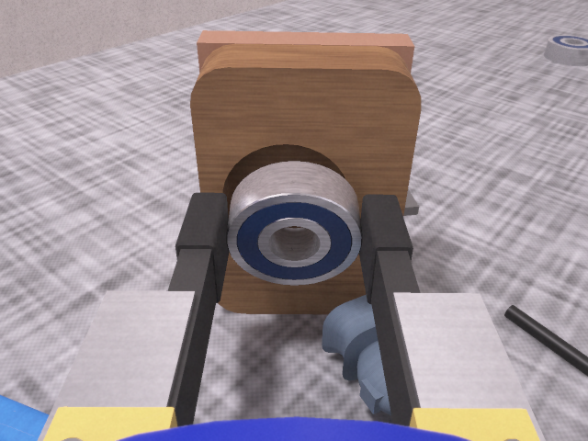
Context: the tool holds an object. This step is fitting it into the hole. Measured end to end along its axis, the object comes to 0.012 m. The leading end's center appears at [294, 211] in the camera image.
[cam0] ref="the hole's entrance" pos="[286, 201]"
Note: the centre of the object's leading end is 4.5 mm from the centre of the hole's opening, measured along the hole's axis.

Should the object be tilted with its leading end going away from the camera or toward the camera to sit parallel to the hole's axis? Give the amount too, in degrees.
away, 9°
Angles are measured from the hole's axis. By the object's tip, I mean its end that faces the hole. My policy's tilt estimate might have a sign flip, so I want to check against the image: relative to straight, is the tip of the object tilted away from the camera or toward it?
The tip is tilted toward the camera.
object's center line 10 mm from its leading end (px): [294, 238]
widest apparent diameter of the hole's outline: 127 px
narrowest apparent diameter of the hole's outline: 105 px
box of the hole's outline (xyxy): [222, 144, 349, 249]
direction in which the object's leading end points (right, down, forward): [0.00, -0.71, 0.70]
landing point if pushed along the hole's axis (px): [294, 202]
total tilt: 9°
